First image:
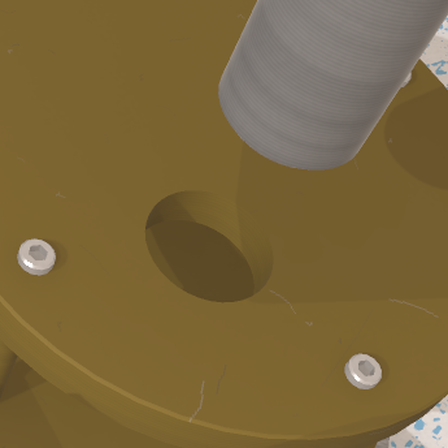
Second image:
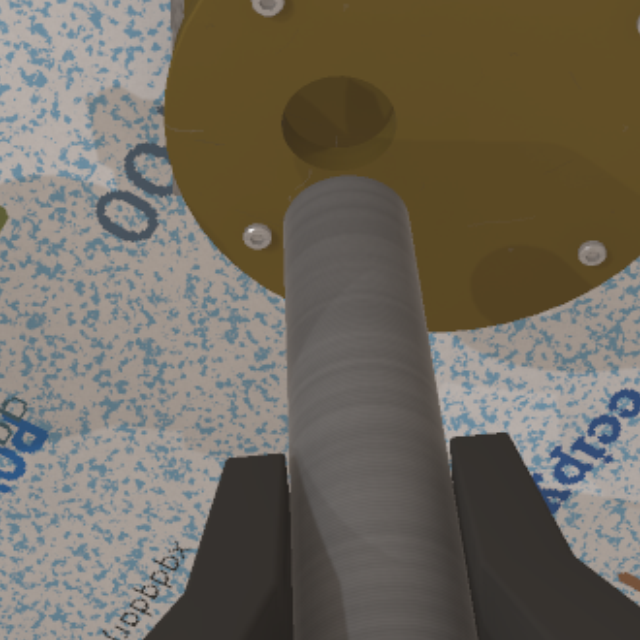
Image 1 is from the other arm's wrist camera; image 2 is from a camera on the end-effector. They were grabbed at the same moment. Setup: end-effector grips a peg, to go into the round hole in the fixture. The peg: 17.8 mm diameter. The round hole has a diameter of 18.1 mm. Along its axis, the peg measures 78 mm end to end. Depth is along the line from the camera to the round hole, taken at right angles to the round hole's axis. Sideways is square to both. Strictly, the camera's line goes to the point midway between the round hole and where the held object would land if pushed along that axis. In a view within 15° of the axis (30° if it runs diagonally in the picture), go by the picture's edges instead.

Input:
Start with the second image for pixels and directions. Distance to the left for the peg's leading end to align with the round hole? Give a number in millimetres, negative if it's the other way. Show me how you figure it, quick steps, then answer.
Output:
Leading end at (345, 221), round hole at (339, 124)
Gap along the axis ≈ 23.3 mm
Pushed straight in, it lands at (343, 127)
Its miss has a component of 4.5 px to the right
Scale that way ≈ 6.38 px/mm
Offset = 4.5 / 6.38 = 0.7 mm
Answer: 0.7
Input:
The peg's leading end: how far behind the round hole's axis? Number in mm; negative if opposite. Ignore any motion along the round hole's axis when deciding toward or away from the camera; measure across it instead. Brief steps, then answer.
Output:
The second image: leading end at (345, 221), round hole at (339, 124)
The first image: leading end at (287, 117), round hole at (209, 245)
Let g be the gap along the axis, d the offset away from the second image's camera, and s the offset to the right in the second image
s ≈ 0.7 mm
In the second image it looks 13.6 mm out along the axis: 0.57 g + 0.82 d = 13.6
In the first image it looks 0.2 mm across the axis (right is positive): 0.94 d - 0.34 s = 0.2
Solving: g = 23.2 mm, d = 0.5 mm
Answer: 0.5
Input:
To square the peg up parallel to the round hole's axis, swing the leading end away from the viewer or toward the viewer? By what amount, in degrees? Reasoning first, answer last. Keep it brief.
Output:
Leading end at (345, 221)
50 mm back along its center line: (373, 511)
If it were straight, that would be at (352, 515)
The difference has a component of 3.3 px toward the viewer
At about 5.83 px/mm, that's 3.3 / 5.83 = 0.6 mm
Its tail end leans asin(0.6 / 50) = 1° that way, so its leading end points away from the viewer
Answer: toward, 1°
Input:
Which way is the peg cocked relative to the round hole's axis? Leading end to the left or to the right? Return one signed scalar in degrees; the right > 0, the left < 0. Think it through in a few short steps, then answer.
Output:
Leading end at (345, 221)
50 mm back along its center line: (373, 511)
If it were straight, that would be at (352, 515)
The difference has a component of 20.4 px to the right
At about 9.31 px/mm, that's 20.4 / 9.31 = 2.2 mm
Its tail end leans asin(2.2 / 50) = 3° that way, so its leading end points to the left
Answer: -3
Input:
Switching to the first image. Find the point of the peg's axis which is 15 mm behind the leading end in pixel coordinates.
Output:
(347, 10)
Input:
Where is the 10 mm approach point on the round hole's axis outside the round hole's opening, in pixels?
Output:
(239, 196)
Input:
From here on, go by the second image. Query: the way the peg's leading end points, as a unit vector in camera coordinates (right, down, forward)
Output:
[-0.06, -0.59, 0.80]
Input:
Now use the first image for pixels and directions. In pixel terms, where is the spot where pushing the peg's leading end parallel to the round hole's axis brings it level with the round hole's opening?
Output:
(213, 241)
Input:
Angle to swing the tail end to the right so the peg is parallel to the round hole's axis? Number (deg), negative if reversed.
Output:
1
